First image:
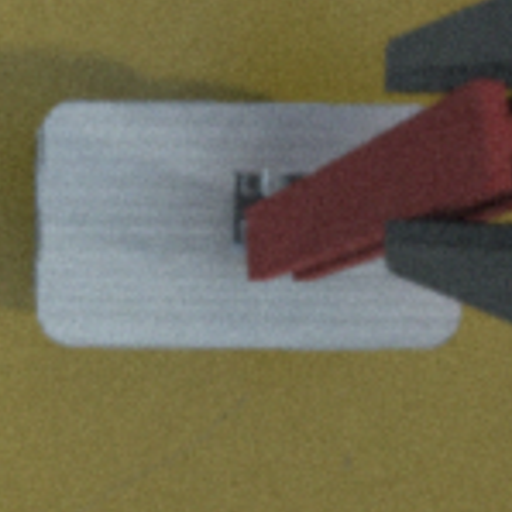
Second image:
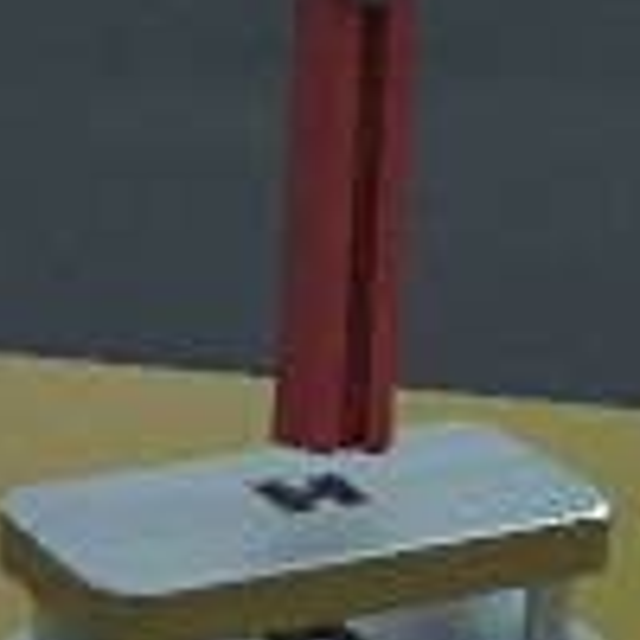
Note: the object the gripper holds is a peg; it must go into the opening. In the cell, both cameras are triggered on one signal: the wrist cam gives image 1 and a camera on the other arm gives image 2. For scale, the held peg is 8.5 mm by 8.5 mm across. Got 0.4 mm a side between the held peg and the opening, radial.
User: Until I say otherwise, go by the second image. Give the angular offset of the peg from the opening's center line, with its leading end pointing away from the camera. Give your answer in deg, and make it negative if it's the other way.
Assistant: -14
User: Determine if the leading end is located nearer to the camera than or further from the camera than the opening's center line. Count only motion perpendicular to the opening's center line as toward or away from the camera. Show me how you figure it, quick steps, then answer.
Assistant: Leading end at [331, 448], opening at [313, 490]
Gap along the axis ≈ 5.6 mm
Pushed straight in, it lands at [330, 503]
Its miss has a component of 13.1 px nearer to the camera
Scale that way ≈ 3.6 px/mm
Offset = 13.1 / 3.6 = 3.6 mm
Answer: Nearer
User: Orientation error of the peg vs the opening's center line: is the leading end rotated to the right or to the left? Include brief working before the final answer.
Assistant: Leading end at [331, 448]
30 mm back along its center line: [347, 138]
If it were straight, that would be at [337, 148]
The difference has a component of 10.4 px to the right
At about 10.55 px/mm, that's 10.4 / 10.55 = 1.0 mm
Its tail end leans asin(1.0 / 30) = 2° that way, so its leading end points to the left
Answer: Left
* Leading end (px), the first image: [277, 245]
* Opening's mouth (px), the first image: [271, 210]
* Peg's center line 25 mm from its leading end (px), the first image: [357, 211]
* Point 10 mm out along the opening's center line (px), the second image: [315, 393]
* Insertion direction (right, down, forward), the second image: [-0.04, 0.96, 0.28]
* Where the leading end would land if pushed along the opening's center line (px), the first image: [269, 243]
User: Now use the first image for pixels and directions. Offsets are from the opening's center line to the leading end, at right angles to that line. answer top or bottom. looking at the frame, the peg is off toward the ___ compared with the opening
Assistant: bottom
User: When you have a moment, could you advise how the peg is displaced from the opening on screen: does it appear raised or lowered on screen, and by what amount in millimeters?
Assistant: Lowered, 4.0 mm
